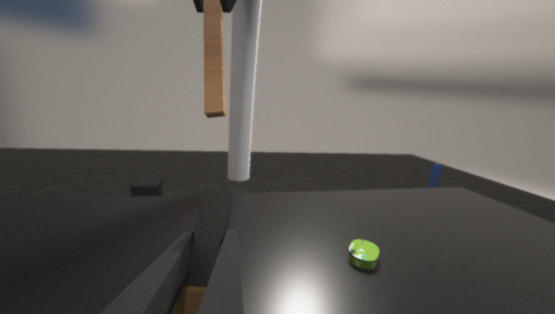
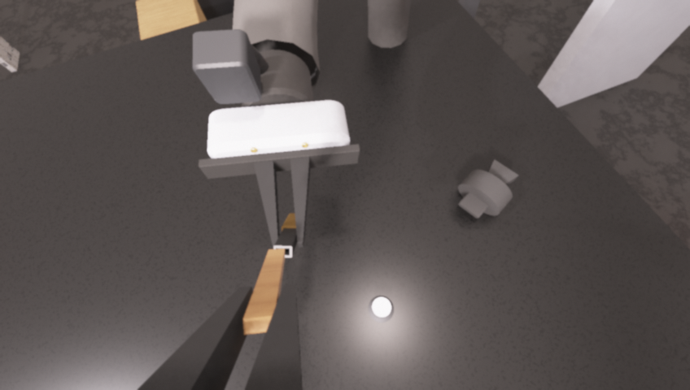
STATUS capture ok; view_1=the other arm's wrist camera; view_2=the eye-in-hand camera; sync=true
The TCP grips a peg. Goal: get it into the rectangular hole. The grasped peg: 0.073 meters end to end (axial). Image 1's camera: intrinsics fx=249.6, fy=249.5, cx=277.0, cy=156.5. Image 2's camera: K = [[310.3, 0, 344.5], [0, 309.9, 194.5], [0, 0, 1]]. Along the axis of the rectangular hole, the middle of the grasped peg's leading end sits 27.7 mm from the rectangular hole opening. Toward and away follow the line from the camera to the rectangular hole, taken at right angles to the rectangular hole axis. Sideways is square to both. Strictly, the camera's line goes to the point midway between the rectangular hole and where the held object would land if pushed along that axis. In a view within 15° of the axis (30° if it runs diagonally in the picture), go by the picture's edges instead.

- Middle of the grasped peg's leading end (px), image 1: (215,115)
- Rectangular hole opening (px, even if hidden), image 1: (218,193)
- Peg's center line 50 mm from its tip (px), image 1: (213,13)
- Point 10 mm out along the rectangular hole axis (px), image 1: (222,168)
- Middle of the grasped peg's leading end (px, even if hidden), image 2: (276,252)
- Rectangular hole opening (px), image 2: (282,251)
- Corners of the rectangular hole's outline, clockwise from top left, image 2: (276,247), (289,248), (289,255), (276,255)
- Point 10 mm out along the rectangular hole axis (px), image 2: (279,258)
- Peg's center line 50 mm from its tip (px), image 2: (267,291)
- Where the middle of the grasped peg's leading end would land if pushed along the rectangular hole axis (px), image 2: (286,233)
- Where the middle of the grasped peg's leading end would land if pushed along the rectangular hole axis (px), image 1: (202,183)
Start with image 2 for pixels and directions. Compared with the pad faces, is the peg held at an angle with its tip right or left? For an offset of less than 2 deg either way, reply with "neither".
Left
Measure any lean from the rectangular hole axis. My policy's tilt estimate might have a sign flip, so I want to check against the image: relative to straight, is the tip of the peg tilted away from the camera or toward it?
The tip is tilted away from the camera.
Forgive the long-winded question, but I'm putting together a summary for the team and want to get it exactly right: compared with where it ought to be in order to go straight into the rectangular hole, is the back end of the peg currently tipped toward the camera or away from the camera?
Toward
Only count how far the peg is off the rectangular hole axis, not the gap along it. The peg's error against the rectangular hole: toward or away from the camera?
Toward
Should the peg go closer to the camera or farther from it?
Farther
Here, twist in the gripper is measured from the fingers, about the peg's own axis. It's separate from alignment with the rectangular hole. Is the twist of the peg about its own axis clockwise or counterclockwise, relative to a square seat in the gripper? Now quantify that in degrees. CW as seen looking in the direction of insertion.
Counterclockwise, 0.6 deg
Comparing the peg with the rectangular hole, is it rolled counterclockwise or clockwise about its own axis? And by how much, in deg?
Counterclockwise, 4.5 deg
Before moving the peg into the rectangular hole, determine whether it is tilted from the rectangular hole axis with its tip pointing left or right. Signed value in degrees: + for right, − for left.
-3.3
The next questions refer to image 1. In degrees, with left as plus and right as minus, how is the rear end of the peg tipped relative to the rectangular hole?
+10.5°
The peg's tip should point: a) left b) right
a
